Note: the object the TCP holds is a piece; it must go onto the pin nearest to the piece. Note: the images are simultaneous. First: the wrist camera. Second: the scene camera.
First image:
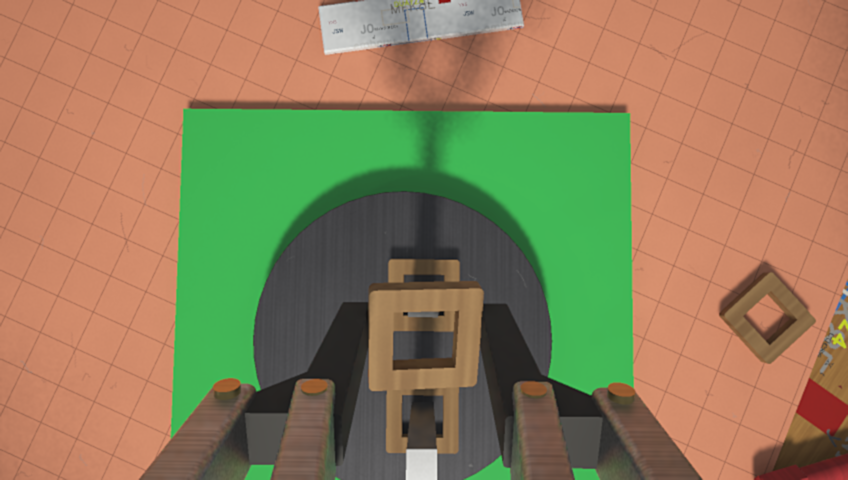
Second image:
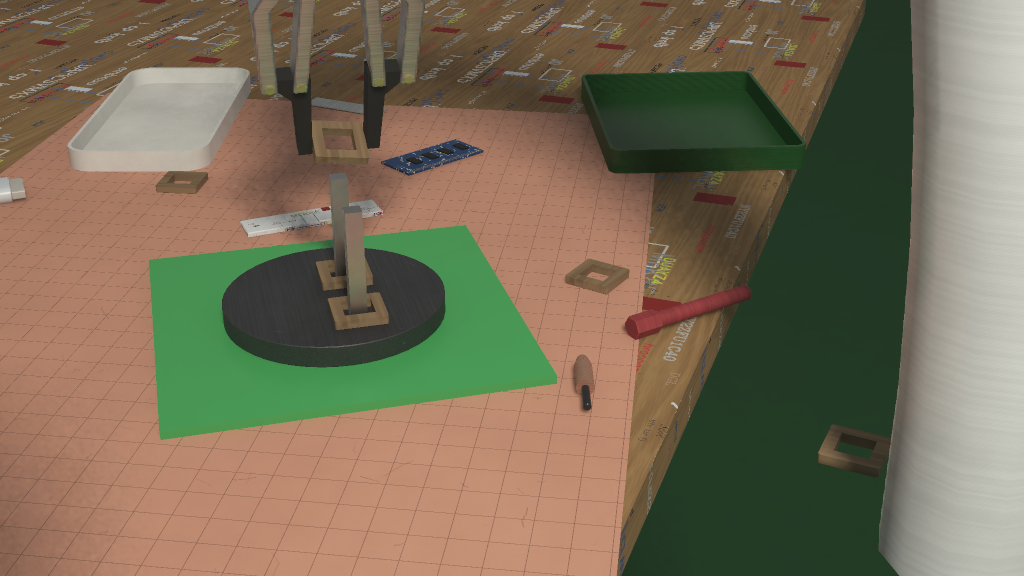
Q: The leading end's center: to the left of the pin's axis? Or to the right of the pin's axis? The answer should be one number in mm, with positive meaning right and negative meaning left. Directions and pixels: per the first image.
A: 0
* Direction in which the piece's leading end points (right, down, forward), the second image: [-0.24, 0.66, 0.71]
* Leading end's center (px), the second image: (337, 146)

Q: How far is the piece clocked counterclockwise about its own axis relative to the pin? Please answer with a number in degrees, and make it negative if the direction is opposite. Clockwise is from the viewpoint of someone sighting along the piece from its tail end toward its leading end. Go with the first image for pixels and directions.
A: 0
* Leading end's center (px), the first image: (422, 331)
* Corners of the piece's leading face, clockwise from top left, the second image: (308, 127), (360, 129), (367, 165), (314, 163)

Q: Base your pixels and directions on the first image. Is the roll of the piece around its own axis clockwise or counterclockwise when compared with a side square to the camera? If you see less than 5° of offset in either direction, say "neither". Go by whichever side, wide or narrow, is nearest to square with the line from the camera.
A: Clockwise

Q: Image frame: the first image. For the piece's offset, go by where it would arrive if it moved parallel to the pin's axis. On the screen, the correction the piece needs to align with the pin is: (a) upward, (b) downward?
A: (a) upward

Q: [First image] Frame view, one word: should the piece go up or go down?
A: up
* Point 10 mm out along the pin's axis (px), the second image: (336, 158)
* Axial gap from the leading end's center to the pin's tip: 19 mm
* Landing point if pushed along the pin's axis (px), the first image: (423, 324)
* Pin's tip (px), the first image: (423, 302)

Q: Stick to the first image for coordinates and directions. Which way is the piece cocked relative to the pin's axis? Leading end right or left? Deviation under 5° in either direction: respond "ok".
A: Left

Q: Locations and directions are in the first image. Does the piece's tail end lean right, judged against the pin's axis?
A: Yes
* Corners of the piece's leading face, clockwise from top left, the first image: (368, 282), (479, 280), (472, 375), (368, 380)
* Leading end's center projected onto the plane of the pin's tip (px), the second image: (339, 180)
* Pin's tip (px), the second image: (338, 176)

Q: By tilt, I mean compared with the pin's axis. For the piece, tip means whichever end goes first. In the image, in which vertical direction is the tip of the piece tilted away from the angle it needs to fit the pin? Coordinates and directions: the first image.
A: Up

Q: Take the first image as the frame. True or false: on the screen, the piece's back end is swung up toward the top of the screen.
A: False
